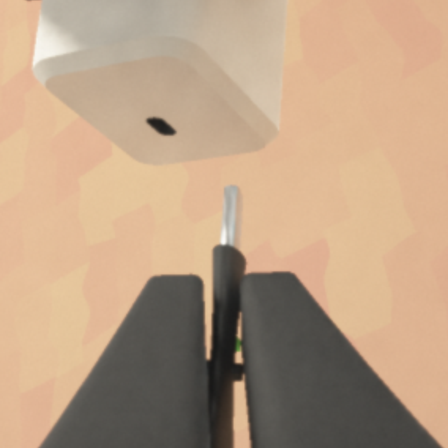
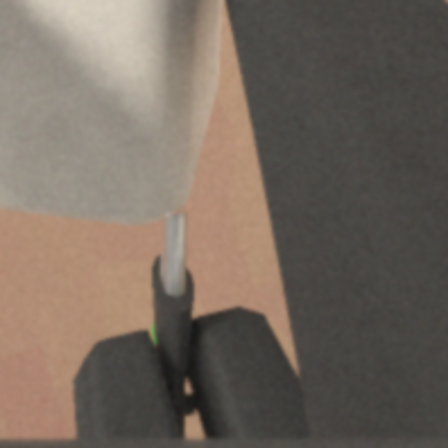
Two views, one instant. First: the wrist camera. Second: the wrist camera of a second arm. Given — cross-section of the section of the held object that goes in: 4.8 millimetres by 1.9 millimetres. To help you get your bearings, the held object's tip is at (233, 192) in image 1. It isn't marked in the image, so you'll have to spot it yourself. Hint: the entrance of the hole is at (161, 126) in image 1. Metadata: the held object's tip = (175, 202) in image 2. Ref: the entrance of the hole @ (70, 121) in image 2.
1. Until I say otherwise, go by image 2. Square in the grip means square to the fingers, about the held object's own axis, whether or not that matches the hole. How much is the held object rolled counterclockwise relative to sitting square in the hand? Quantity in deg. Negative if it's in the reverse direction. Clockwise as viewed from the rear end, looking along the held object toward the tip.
10

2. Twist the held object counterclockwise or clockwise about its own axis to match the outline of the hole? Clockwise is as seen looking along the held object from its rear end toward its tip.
Counterclockwise

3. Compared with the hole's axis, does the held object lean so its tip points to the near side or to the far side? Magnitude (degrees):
0°

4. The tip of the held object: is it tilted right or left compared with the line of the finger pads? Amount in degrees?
Right, 5°

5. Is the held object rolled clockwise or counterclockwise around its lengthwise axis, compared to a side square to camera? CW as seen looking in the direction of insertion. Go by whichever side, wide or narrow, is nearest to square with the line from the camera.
Clockwise

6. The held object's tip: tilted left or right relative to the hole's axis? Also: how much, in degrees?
Left, 1°

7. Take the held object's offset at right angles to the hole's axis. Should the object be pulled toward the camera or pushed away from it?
pulled

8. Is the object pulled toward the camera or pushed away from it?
pushed
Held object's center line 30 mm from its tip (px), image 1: (218, 431)
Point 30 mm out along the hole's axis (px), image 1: (138, 354)
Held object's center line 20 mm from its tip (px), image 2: (170, 380)
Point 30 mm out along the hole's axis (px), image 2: (65, 395)
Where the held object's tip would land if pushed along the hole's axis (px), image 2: (178, 117)
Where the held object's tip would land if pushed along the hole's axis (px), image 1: (238, 126)
